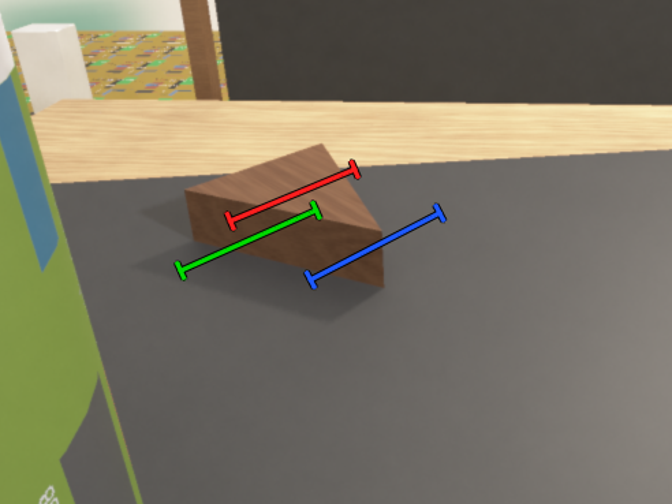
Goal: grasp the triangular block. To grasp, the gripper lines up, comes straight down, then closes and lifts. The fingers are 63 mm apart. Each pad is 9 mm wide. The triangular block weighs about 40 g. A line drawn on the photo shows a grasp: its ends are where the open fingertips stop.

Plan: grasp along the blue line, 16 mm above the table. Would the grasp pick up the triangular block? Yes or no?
Yes
